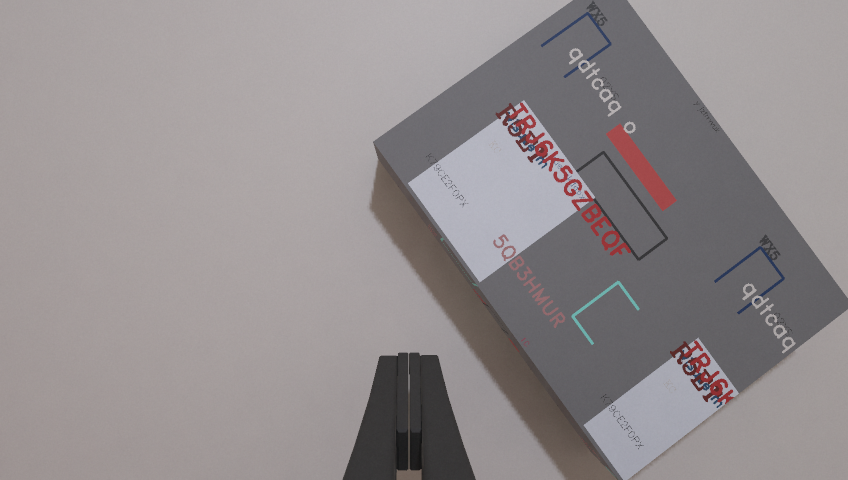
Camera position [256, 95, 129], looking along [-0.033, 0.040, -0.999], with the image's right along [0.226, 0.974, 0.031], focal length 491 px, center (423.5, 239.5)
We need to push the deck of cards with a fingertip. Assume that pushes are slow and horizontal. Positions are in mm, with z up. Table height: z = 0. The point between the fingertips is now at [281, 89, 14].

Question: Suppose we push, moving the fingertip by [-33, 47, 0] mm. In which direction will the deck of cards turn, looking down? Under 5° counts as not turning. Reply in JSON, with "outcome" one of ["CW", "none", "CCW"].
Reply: {"outcome": "CW"}
